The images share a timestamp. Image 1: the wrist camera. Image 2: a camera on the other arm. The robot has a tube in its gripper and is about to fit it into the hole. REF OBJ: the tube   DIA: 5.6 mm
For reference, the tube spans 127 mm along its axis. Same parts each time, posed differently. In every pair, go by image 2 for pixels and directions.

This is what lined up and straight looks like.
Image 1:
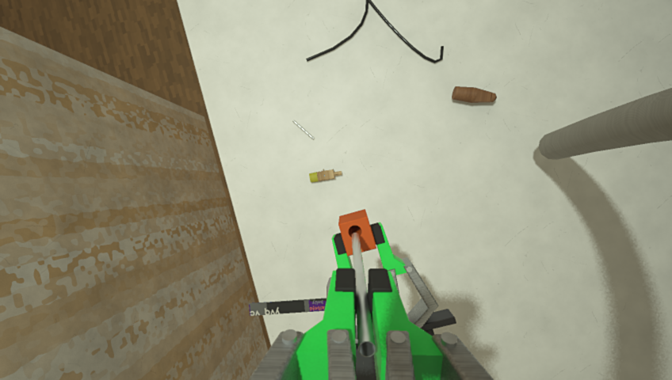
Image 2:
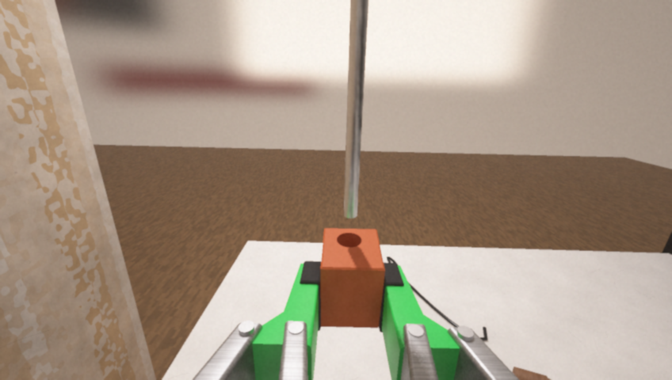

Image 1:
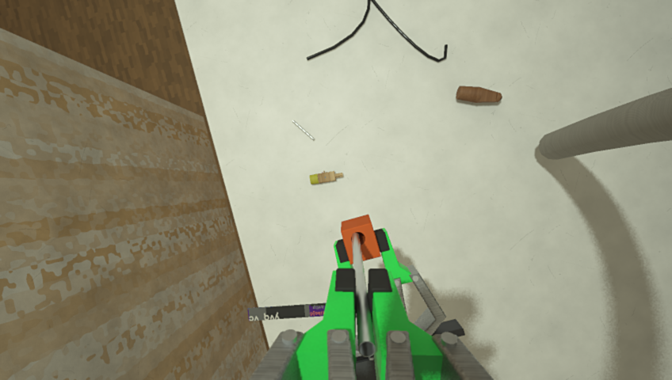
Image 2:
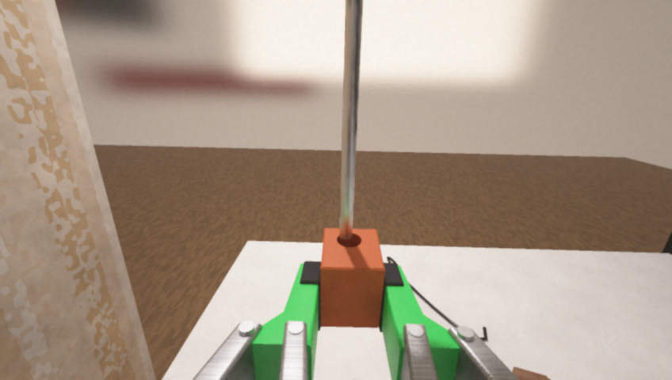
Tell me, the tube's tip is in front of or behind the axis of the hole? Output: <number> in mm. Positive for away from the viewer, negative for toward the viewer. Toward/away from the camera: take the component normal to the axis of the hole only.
2.5

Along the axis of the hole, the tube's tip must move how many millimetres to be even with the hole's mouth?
0.2 mm

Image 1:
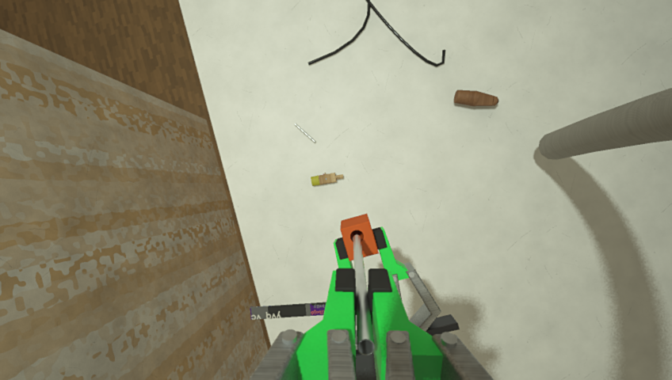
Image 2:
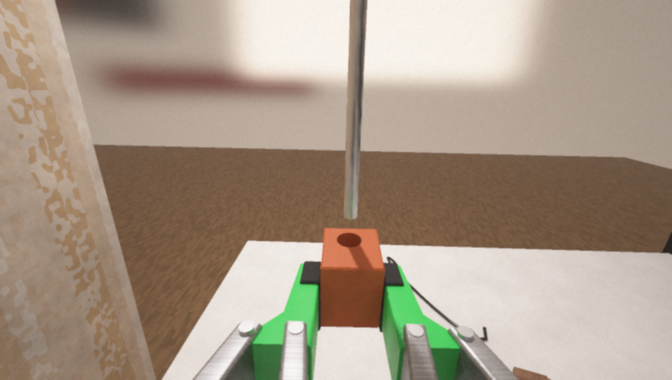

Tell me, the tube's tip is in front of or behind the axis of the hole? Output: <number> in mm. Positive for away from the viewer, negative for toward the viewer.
1.7

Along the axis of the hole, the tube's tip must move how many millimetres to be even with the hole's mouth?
11.0 mm

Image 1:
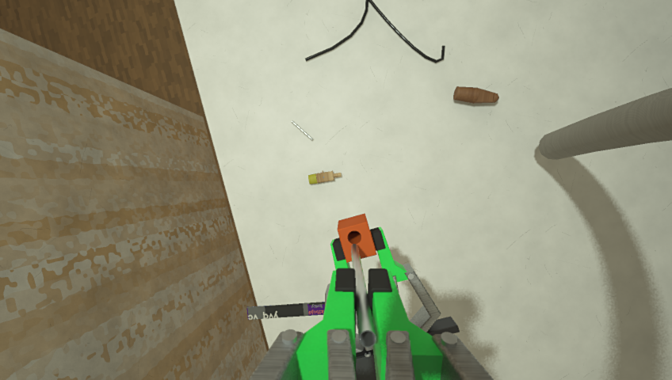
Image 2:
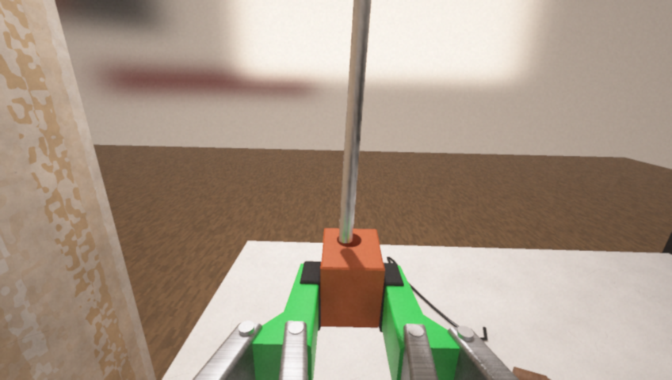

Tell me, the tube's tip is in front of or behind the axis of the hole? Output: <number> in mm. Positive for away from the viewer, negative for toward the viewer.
-6.2

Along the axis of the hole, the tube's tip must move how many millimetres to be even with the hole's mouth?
4.5 mm
